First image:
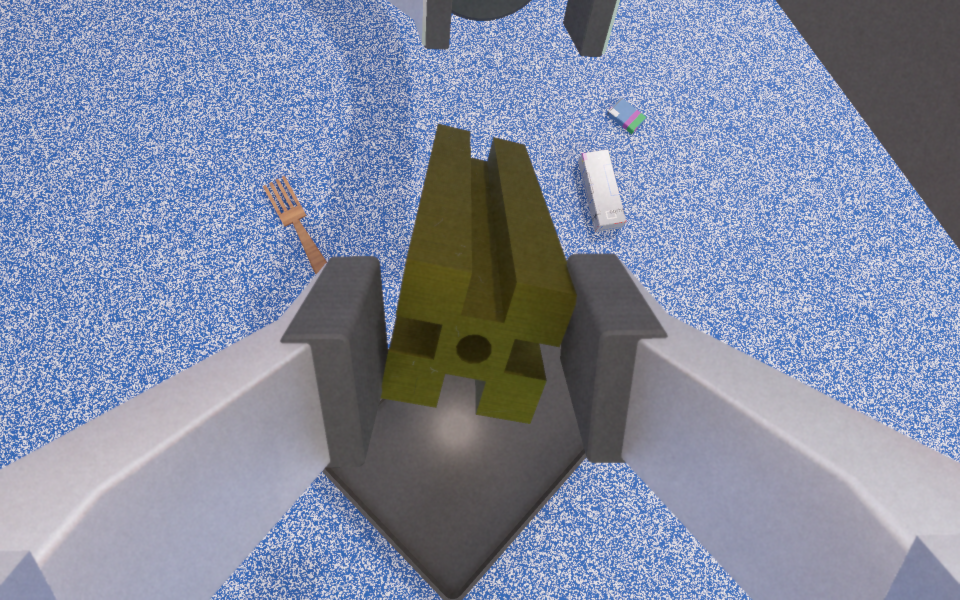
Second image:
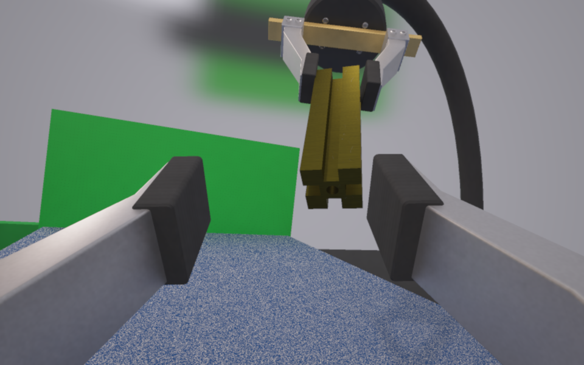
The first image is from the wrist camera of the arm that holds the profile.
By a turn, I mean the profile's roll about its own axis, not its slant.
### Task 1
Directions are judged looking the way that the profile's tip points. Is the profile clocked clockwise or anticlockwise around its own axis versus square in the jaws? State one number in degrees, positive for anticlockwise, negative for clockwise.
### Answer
-14.0

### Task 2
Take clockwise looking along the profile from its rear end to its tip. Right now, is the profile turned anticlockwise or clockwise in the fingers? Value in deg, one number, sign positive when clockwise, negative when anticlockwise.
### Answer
14.0
